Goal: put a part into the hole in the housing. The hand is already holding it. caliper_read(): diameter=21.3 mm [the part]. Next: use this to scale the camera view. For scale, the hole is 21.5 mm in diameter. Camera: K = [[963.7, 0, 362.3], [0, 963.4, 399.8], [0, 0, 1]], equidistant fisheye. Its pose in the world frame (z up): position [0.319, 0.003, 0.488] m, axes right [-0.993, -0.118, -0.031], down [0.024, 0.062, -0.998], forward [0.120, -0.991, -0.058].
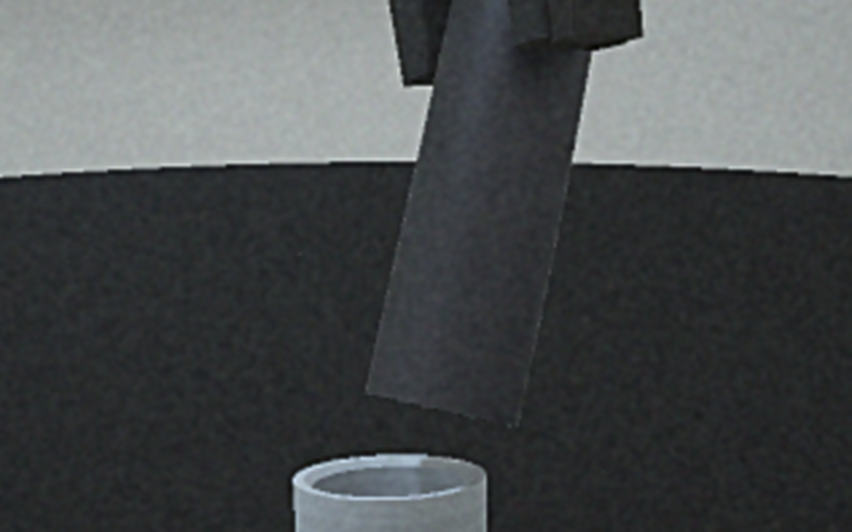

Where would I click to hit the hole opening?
[389, 475]
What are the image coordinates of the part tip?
[441, 410]
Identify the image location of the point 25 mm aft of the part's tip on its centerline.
[479, 232]
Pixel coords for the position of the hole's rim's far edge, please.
[391, 459]
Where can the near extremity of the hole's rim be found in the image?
[387, 495]
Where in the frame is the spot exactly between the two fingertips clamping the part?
[511, 63]
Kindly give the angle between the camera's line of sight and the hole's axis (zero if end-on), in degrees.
77
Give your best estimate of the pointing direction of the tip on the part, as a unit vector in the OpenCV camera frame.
[-0.22, 0.98, 0.00]
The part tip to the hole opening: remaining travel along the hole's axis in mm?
9.0 mm
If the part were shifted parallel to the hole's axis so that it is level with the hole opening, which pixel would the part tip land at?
[442, 474]
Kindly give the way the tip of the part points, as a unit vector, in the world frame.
[0.24, 0.08, -0.97]
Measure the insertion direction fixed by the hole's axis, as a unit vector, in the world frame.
[0.01, -0.09, -1.00]
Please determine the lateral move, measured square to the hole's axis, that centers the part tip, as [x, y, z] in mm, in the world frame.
[7.3, 0.4, 0.0]
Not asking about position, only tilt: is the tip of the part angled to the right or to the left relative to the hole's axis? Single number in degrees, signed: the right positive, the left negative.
-14
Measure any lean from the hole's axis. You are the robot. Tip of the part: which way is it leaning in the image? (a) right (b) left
b
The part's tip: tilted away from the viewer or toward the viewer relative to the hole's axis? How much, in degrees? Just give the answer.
10 degrees toward
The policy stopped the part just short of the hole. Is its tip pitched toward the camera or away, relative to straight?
Its tip is pitched toward the camera.
